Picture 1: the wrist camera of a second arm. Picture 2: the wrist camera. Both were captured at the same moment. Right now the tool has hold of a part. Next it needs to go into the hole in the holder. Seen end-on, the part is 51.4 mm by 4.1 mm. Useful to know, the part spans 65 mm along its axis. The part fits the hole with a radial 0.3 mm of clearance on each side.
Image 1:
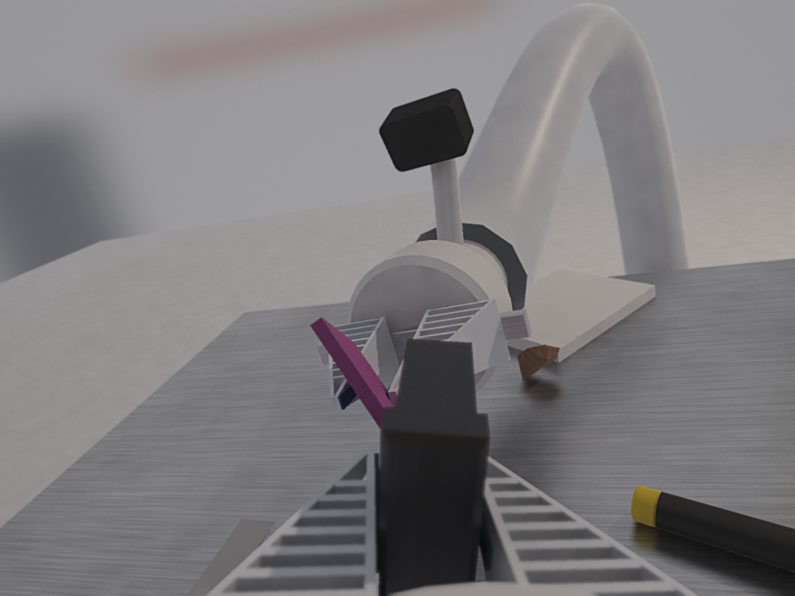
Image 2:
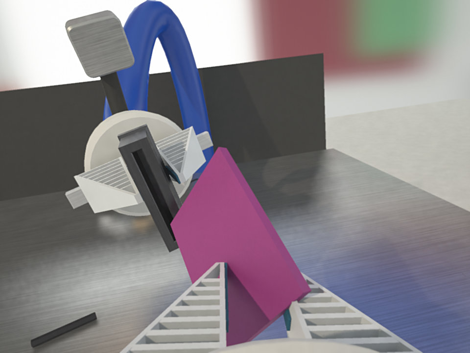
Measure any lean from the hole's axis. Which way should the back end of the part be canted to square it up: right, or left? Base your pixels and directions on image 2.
It should be canted left.
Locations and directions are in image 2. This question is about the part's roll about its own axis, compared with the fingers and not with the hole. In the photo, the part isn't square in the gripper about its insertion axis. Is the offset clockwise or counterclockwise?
Clockwise
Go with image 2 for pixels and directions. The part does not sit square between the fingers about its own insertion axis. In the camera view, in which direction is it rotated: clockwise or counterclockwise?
Clockwise
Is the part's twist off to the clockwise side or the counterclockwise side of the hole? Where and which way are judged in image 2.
clockwise
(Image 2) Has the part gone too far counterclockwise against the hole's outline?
No
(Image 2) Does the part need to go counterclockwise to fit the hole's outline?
Yes
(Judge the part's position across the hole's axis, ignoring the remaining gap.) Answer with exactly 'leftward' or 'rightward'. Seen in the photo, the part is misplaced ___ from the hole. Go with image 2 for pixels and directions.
rightward
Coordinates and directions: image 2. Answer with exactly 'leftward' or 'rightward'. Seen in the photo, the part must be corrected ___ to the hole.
leftward
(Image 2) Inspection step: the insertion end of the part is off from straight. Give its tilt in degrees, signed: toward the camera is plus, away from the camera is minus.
34°
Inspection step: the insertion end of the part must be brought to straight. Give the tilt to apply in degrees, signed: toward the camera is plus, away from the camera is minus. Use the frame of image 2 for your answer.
-34°
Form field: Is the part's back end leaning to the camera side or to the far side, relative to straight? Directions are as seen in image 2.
The back end leans 34° to the far side.
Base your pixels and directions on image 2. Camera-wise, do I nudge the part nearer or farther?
farther
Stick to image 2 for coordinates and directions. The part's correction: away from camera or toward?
Away from the camera.
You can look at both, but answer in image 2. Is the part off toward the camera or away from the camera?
toward the camera
